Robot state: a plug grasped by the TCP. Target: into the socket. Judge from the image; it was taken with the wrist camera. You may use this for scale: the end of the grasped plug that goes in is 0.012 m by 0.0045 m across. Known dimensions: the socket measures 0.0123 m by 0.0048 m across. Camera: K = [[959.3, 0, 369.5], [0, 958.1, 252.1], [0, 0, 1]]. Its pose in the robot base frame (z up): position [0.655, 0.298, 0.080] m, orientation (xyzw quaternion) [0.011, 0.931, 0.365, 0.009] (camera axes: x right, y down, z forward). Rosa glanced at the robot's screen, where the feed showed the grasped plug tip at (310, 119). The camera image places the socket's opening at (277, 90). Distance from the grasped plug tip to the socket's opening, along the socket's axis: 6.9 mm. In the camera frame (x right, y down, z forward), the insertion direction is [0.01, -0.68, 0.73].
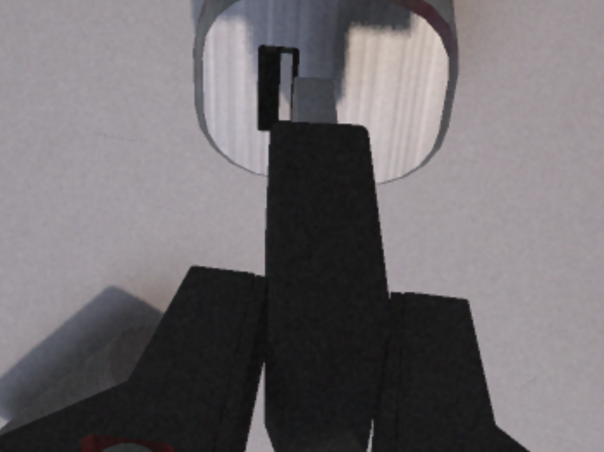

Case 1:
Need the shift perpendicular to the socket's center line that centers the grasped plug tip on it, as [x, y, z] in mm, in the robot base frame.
[4.4, 0.5, 0.0]
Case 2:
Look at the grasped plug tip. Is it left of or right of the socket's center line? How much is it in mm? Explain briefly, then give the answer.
Tip at (310, 119), socket at (277, 90)
Gap along the axis ≈ 6.9 mm
Pushed straight in, it lands at (313, 86)
Its miss has a component of 35.7 px right
Scale that way ≈ 8.31 px/mm
Offset = 35.7 / 8.31 = 4.3 mm
Answer: 4.3 mm right
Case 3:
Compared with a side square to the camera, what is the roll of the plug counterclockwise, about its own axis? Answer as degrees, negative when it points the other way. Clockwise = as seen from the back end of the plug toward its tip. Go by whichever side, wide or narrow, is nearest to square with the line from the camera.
-6
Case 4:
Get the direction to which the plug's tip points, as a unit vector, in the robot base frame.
[0.08, -0.03, -1.00]
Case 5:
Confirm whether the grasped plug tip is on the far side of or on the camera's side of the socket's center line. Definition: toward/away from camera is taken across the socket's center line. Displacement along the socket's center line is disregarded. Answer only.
camera's side
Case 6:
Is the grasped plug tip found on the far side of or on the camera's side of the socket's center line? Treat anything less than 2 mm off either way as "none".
none
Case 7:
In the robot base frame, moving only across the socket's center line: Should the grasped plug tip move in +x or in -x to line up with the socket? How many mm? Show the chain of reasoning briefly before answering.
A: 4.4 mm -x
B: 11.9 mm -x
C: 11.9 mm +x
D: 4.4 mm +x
Move right ≈ -4.3 mm, along [-0.98, 0.18, 0.00]
Move away from the camera ≈ 1.2 mm, along [0.18, 0.98, 0.00]
x: -4.3 × -0.98 + 1.2 × 0.18 = 4.4 mm
Answer: D
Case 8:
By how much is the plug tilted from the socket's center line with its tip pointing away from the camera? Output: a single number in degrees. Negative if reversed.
-1
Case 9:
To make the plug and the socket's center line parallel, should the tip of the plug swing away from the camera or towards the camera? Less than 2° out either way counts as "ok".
ok
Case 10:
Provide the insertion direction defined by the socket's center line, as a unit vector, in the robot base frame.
[0.00, 0.00, -1.00]
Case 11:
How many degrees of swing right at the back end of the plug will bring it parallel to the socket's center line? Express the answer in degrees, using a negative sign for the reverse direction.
-5
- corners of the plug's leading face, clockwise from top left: (293, 75), (334, 77), (326, 161), (288, 159)
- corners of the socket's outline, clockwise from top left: (258, 44), (299, 48), (295, 133), (256, 130)
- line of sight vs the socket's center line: 34°
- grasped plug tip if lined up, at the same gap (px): (272, 123)
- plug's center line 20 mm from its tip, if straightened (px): (300, 235)
